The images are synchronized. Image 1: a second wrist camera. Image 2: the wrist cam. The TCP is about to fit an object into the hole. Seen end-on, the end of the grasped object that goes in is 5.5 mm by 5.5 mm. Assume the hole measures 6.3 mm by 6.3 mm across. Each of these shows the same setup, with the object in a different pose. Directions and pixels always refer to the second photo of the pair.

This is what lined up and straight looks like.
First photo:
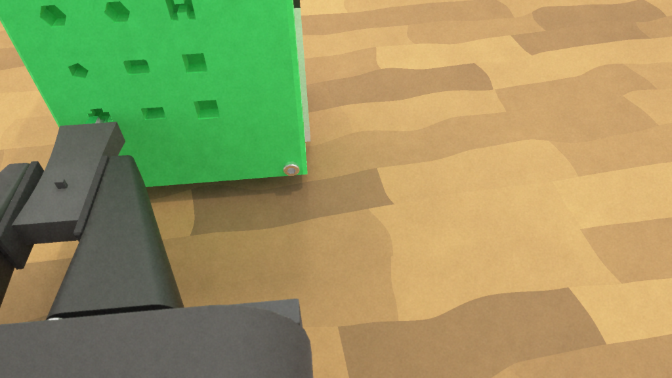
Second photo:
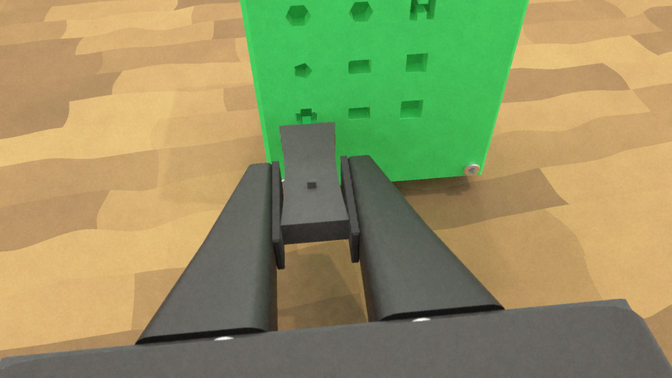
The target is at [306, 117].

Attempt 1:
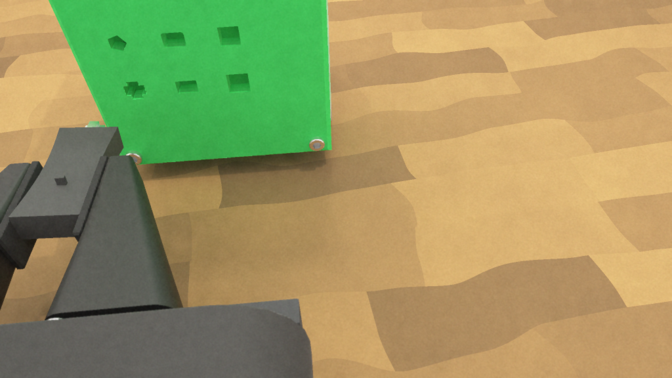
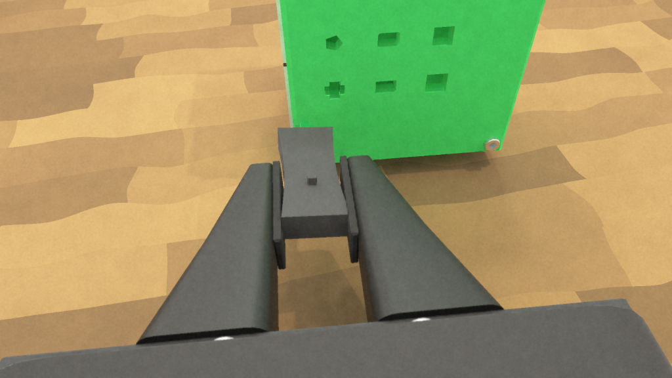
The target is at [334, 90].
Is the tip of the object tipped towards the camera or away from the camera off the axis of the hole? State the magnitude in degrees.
5 deg away
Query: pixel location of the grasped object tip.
[304, 128]
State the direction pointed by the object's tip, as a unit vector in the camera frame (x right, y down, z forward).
[-0.11, -0.65, 0.75]

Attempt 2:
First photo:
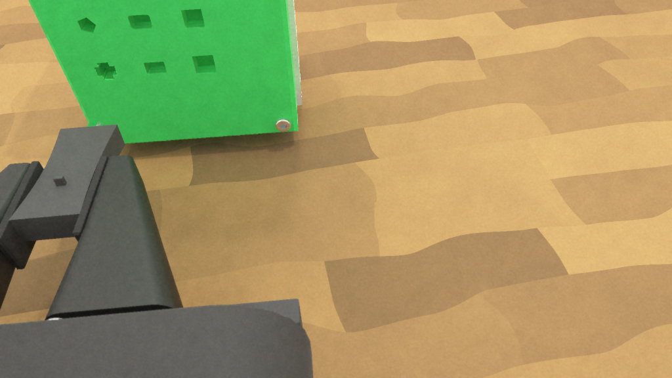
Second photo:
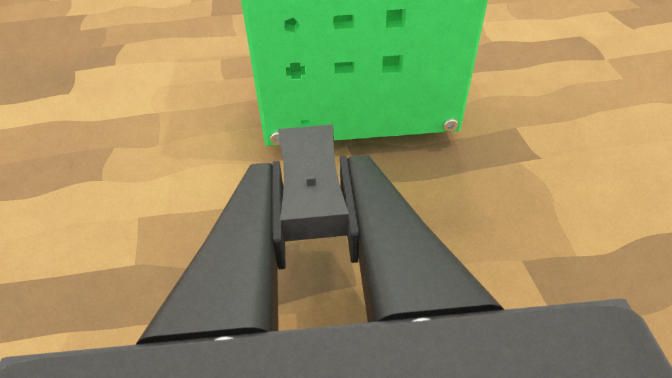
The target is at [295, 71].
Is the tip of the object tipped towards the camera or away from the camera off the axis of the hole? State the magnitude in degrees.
4 deg away
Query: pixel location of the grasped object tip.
[305, 127]
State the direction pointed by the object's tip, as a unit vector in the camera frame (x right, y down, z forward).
[-0.10, -0.66, 0.74]

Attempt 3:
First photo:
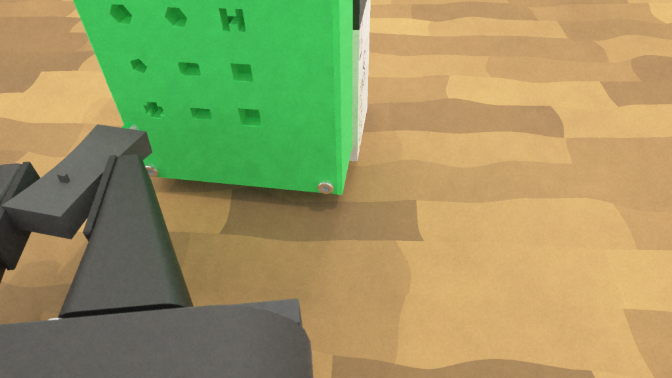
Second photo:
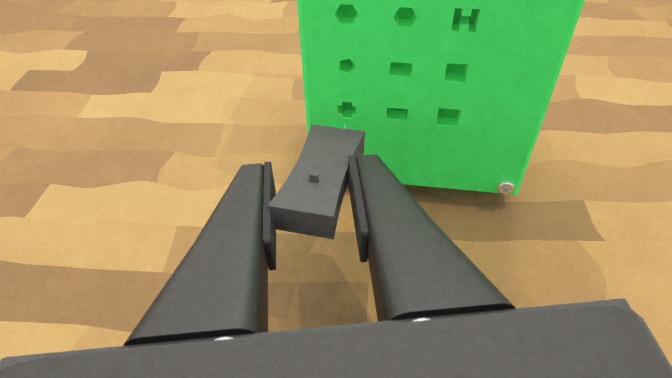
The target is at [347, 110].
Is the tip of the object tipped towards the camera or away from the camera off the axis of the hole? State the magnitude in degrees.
4 deg away
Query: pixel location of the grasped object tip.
[341, 129]
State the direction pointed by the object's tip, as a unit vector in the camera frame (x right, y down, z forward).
[0.24, -0.62, 0.75]
